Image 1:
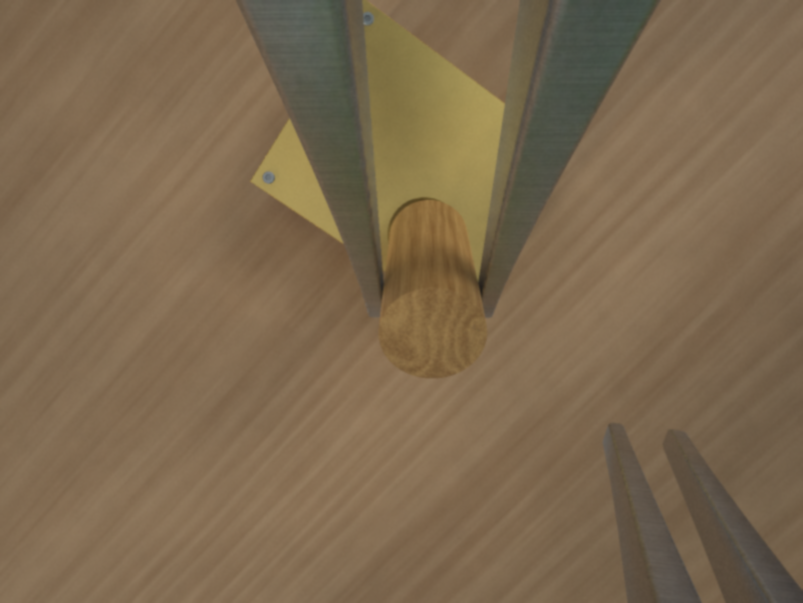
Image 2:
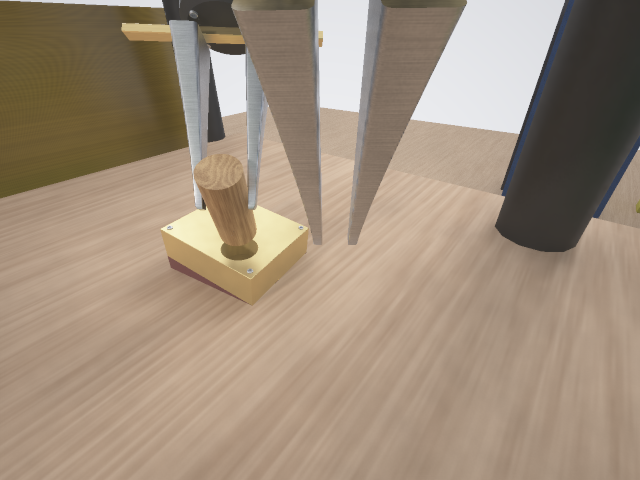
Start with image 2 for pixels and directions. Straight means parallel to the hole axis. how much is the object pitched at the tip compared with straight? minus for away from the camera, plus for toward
-20°
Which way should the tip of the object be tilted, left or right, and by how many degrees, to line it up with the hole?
Left, 8 degrees
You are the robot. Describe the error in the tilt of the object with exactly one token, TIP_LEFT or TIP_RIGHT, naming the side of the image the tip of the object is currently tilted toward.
TIP_RIGHT
